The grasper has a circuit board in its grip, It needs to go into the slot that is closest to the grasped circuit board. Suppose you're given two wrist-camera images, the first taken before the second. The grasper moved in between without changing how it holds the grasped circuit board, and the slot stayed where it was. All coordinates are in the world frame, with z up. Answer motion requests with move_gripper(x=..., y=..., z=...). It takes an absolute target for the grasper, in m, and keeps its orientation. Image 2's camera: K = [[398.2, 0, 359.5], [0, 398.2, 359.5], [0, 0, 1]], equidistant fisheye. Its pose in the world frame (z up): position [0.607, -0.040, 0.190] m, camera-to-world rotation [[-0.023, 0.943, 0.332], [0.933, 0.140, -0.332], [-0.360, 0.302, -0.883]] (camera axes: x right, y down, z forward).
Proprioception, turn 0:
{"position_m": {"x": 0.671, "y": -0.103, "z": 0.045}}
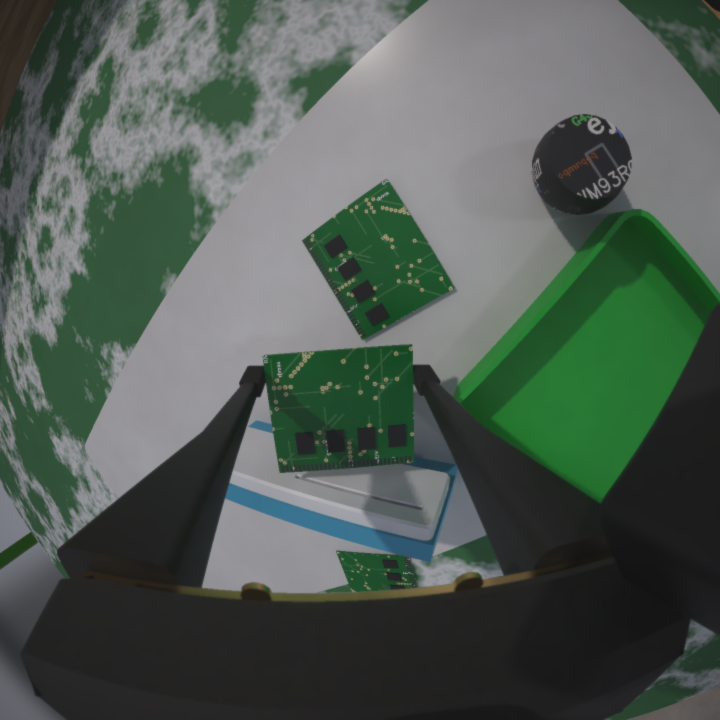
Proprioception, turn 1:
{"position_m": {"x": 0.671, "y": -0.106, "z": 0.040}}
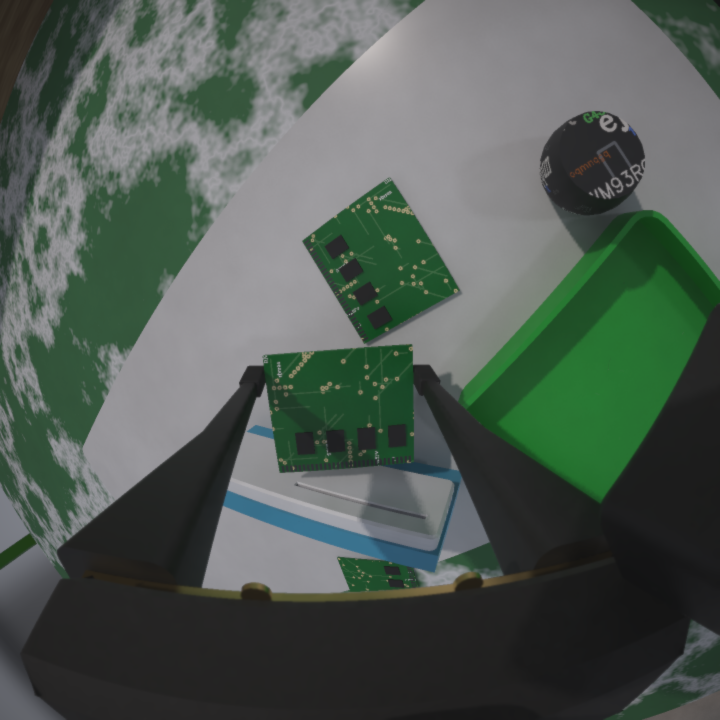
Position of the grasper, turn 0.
{"x": 0.671, "y": -0.103, "z": 0.045}
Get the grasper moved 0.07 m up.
move_gripper(x=0.671, y=-0.106, z=0.110)
